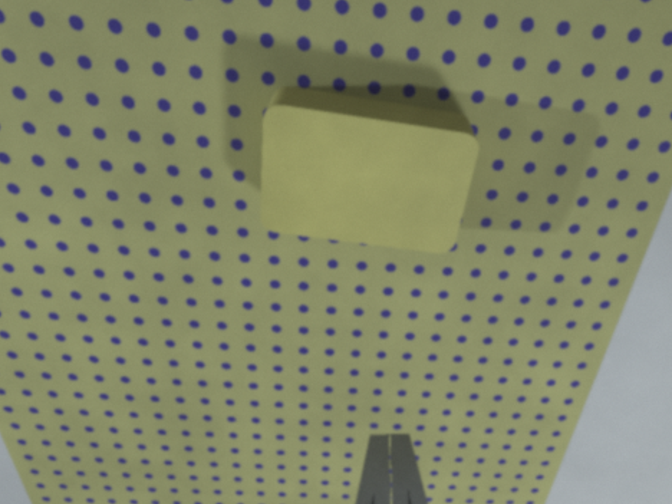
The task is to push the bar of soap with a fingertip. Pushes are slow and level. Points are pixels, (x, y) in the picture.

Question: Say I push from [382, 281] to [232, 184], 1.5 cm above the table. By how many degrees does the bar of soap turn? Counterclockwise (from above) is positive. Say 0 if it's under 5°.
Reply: -13
